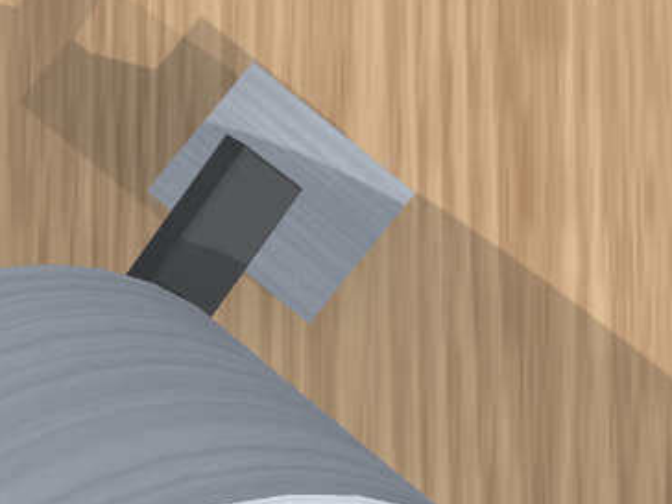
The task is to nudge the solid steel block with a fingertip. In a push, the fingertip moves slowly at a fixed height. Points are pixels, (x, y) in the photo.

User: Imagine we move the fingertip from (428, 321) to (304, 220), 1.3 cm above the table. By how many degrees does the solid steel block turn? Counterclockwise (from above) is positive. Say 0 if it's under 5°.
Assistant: 0

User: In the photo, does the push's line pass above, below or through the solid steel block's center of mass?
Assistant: Through it

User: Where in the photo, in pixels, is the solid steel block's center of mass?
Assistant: (280, 197)

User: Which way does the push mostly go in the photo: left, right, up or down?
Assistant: left
